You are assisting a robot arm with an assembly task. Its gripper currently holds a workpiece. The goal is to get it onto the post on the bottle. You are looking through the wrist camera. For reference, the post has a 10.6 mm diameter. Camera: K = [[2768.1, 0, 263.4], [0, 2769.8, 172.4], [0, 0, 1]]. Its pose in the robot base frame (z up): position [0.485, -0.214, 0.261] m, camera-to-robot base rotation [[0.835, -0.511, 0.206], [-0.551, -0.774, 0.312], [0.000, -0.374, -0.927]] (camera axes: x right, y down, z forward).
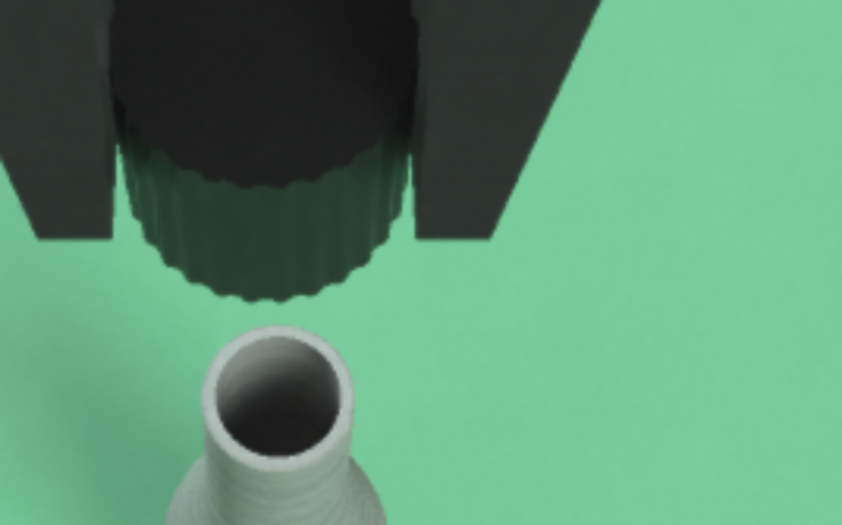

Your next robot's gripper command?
Move the workpiece 0.0009 m right and 0.0026 m toward the camera. Then push it straight on.
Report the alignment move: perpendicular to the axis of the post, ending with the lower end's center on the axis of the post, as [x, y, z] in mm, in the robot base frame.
[-0.7, -2.6, 0.0]
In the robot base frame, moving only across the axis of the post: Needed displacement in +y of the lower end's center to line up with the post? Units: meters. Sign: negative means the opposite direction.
-0.0026
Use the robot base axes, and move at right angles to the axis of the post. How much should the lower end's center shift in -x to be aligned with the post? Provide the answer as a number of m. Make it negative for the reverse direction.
+0.0007
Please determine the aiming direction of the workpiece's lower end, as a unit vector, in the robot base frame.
[0.01, -0.01, -1.00]
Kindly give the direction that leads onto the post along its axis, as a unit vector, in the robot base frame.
[0.00, 0.00, -1.00]
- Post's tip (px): [278, 396]
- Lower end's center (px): [266, 169]
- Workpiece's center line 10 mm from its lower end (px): [264, 100]
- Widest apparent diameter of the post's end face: 154 px
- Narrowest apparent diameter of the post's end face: 146 px
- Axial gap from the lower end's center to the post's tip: 0.0352 m
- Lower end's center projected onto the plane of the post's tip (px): [265, 360]
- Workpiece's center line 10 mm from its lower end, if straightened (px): [266, 100]
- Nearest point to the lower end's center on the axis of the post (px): [281, 211]
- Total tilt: 1 deg
